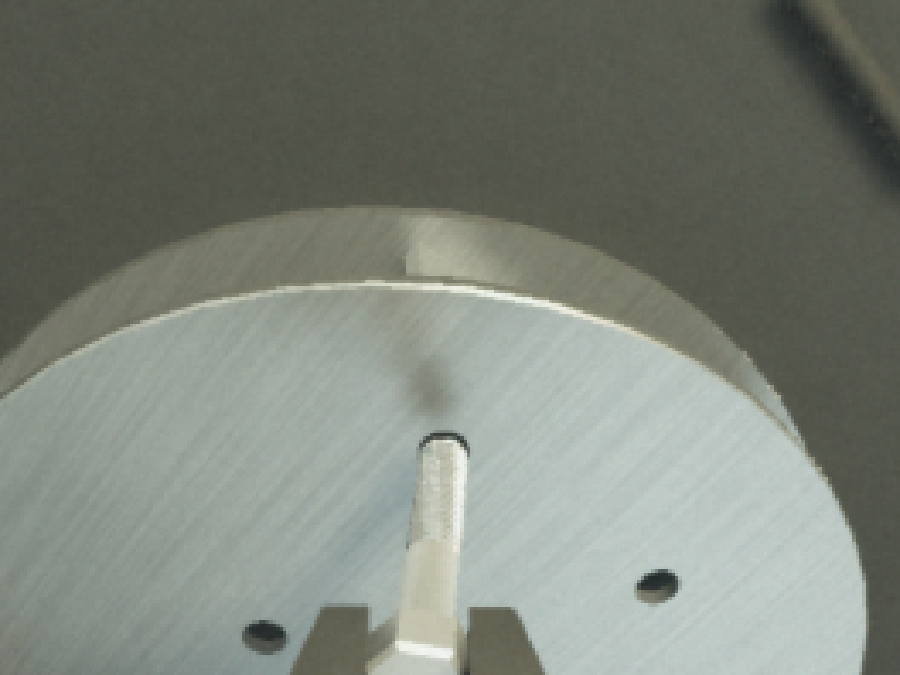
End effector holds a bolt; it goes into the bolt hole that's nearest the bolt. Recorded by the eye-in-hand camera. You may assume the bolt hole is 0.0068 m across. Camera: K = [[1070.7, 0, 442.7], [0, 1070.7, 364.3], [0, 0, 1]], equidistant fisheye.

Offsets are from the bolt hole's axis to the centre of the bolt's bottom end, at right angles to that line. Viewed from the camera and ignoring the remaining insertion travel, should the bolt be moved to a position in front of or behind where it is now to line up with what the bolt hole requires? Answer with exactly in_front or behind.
behind
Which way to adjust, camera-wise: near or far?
Far.
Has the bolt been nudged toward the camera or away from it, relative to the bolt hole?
Toward it
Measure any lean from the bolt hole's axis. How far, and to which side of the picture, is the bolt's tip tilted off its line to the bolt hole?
7° to the right
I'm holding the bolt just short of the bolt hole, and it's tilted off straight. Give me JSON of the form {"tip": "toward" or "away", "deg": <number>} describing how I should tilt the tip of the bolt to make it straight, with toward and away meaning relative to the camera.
{"tip": "away", "deg": 2}
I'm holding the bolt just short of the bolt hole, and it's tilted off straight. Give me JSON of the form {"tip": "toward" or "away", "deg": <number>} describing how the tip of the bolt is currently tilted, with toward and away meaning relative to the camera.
{"tip": "toward", "deg": 2}
